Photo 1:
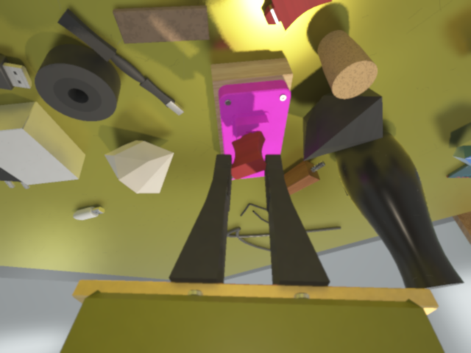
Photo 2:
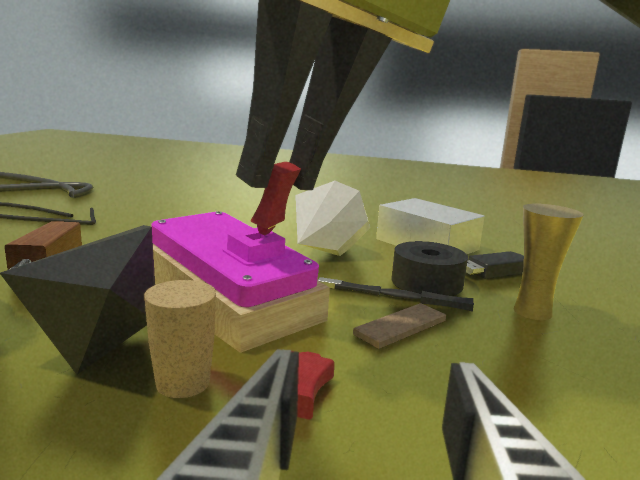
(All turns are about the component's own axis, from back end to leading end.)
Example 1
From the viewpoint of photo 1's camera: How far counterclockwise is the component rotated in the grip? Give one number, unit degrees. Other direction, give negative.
25
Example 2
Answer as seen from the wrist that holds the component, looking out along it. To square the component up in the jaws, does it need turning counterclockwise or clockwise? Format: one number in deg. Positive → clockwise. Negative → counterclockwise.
25
